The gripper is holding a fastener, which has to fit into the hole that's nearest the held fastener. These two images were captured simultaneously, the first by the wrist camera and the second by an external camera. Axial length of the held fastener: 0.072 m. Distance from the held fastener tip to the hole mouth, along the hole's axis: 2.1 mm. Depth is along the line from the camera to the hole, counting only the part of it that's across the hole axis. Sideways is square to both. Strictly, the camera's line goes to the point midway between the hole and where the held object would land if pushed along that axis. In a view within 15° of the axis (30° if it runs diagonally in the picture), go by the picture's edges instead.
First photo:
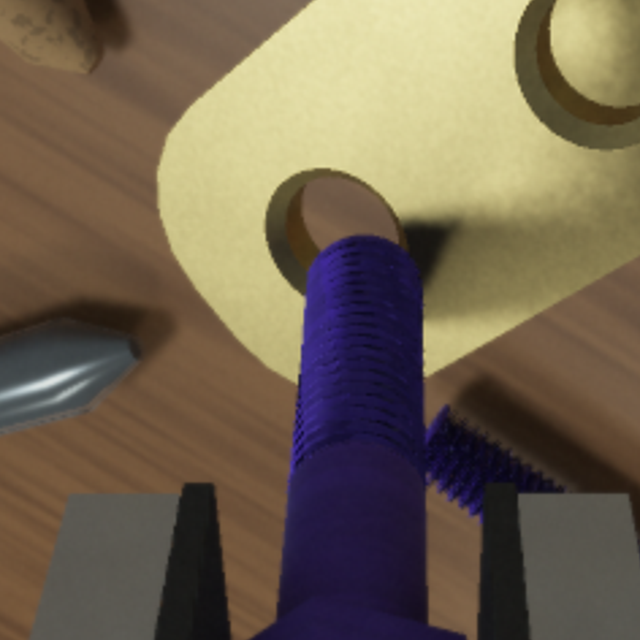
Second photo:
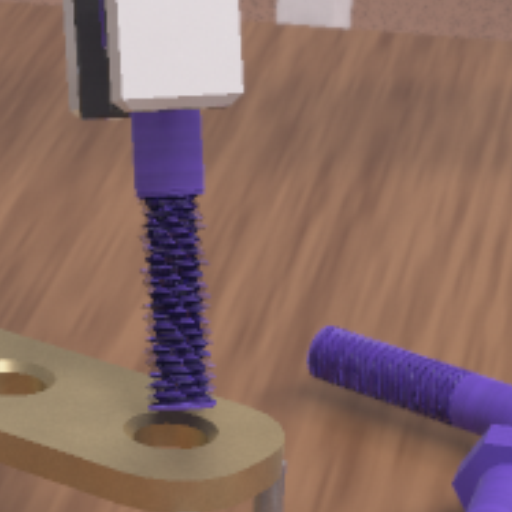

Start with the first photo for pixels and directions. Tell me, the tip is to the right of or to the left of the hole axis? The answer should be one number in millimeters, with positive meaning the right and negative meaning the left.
4.9
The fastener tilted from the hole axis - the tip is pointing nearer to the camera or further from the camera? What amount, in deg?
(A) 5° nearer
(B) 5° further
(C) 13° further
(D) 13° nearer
C
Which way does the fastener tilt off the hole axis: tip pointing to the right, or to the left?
Left
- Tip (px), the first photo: [365, 285]
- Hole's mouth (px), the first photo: [335, 243]
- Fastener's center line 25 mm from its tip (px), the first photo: [359, 424]
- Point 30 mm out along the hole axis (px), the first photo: [206, 398]
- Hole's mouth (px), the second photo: [170, 430]
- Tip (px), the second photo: [182, 408]
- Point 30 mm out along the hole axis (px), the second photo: [178, 261]
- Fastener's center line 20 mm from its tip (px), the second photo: [175, 289]
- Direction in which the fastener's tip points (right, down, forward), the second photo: [0.06, 1.00, 0.03]
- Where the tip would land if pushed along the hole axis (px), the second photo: [181, 419]
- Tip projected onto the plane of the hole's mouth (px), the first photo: [372, 276]
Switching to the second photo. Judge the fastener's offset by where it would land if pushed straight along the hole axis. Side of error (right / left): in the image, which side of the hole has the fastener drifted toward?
Right
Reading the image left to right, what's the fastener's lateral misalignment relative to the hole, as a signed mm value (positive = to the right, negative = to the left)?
+1.7 mm
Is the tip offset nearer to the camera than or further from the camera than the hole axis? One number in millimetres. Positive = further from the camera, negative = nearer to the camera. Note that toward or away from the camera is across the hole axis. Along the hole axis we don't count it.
4.6
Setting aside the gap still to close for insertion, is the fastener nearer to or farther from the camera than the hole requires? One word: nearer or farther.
farther
